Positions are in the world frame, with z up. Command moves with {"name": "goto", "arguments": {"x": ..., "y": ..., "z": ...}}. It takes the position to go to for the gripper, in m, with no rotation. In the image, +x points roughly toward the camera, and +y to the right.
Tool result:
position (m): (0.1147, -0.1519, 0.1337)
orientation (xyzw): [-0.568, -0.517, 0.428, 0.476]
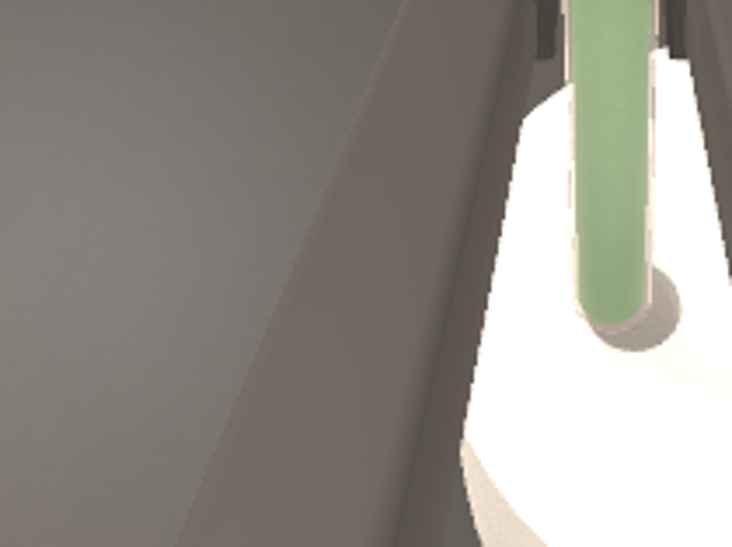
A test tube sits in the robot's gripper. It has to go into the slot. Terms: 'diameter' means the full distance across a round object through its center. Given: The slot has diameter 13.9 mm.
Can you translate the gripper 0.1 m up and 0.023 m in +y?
{"name": "goto", "arguments": {"x": 0.1147, "y": -0.1289, "z": 0.2337}}
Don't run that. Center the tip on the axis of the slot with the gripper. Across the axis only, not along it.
{"name": "goto", "arguments": {"x": 0.1123, "y": -0.1484, "z": 0.1337}}
